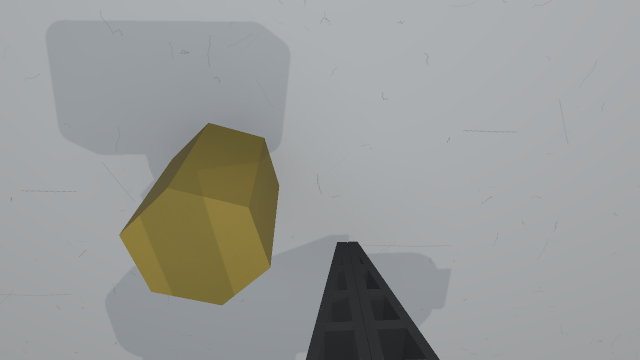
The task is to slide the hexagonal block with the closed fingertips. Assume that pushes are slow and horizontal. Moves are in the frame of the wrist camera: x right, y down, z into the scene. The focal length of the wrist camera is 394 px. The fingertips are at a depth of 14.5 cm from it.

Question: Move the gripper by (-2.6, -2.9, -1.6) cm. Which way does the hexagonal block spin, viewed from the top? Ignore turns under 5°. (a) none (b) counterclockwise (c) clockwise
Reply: b
